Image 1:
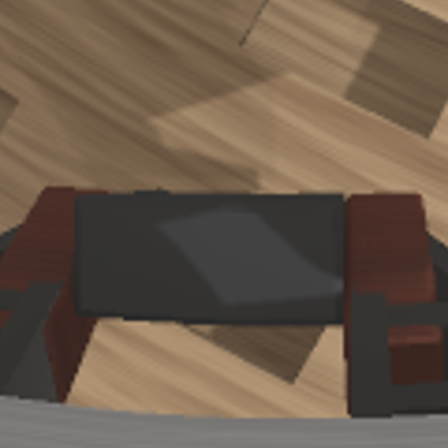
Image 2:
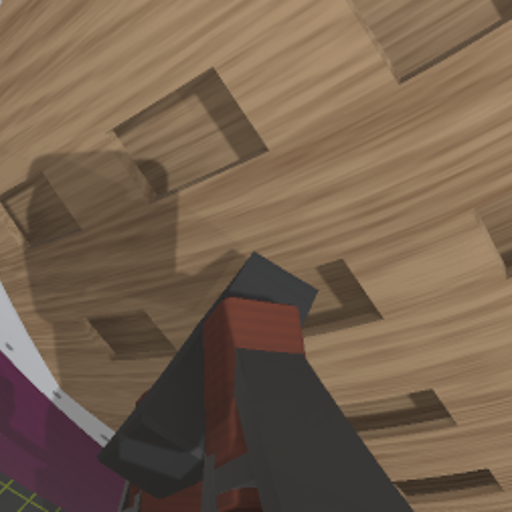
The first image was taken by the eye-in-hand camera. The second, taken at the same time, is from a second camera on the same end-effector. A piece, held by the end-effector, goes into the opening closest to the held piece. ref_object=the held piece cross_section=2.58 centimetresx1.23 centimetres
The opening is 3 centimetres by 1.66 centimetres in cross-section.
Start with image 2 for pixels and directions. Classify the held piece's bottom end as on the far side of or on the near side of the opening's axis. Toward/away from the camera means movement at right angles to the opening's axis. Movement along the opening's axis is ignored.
Near side

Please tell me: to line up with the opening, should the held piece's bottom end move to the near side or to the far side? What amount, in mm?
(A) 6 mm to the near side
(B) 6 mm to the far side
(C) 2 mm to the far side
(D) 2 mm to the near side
B

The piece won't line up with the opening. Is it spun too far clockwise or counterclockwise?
It's spun 29° too far counterclockwise.

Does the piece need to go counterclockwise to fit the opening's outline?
No

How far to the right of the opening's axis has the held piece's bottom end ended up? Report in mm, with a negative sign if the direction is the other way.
-7

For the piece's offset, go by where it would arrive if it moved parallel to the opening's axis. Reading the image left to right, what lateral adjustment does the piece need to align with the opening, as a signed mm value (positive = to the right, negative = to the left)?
+7 mm

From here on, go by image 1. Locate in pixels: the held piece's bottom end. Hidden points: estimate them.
(246, 238)

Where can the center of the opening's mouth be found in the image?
(223, 287)

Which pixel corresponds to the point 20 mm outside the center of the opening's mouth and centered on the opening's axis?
(200, 307)

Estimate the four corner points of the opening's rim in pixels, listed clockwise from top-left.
(158, 186), (348, 287), (292, 384), (102, 280)

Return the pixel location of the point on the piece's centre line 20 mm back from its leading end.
(226, 251)

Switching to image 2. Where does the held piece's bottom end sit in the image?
(254, 307)

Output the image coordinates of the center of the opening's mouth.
(296, 308)

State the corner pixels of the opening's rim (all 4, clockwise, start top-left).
(216, 293), (342, 258), (384, 319), (258, 345)

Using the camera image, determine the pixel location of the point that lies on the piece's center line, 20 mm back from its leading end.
(203, 390)

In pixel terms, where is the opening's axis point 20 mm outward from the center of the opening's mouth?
(258, 384)

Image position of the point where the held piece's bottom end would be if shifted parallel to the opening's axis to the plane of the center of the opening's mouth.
(271, 275)

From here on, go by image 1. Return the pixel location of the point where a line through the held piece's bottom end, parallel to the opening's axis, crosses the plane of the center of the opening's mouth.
(254, 233)

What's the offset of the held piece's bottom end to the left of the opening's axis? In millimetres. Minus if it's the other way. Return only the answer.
-4

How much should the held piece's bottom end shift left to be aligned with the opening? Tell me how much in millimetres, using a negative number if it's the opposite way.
4
